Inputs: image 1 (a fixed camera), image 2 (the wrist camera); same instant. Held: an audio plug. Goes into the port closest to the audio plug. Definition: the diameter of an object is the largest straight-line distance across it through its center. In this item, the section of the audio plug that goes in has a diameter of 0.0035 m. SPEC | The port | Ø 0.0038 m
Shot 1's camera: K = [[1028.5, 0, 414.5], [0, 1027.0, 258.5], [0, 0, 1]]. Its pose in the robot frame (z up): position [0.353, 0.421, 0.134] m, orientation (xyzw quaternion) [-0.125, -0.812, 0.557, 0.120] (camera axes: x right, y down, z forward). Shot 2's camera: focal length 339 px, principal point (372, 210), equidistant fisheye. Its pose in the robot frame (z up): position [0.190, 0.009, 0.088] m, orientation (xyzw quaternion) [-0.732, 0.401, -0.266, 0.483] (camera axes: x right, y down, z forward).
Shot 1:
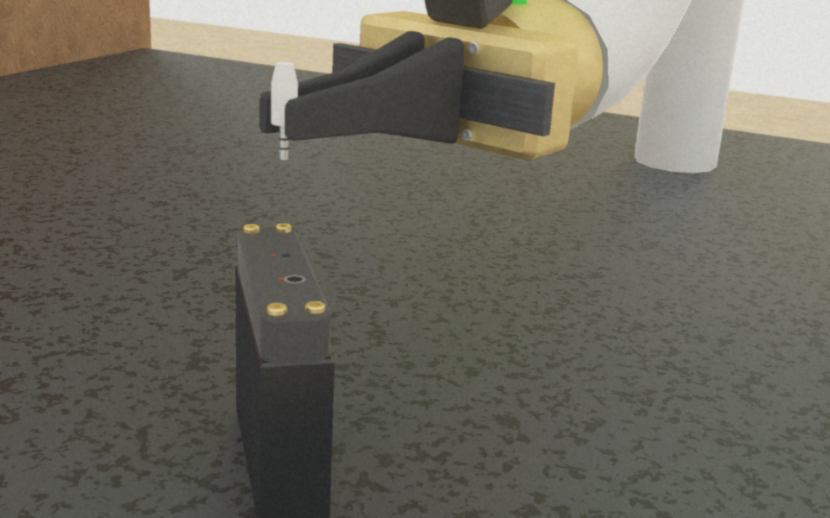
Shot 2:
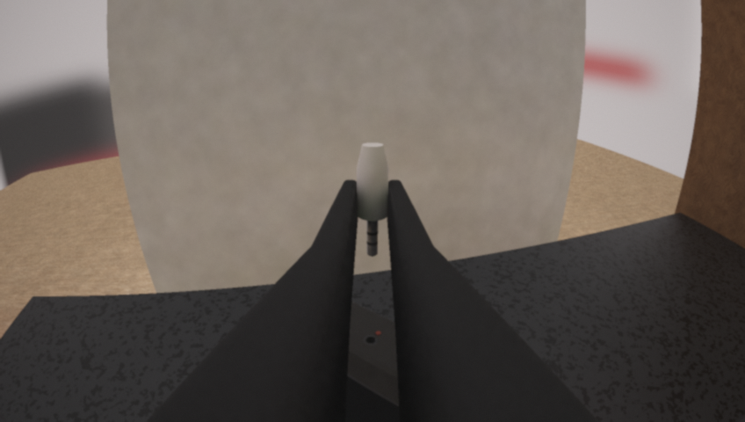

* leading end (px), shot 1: (284, 160)
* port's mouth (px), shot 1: (285, 255)
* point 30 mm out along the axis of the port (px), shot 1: (286, 180)
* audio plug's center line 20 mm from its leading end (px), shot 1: (284, 106)
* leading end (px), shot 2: (372, 254)
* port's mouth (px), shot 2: (370, 340)
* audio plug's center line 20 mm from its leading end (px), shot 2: (372, 196)
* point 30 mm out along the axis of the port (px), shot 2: (370, 275)
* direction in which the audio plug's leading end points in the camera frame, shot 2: [0.00, 0.92, 0.39]
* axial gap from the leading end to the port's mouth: 37.7 mm
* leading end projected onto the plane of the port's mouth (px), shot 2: (372, 338)
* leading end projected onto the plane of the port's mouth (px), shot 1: (283, 255)
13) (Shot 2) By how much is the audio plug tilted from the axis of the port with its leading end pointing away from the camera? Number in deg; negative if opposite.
0
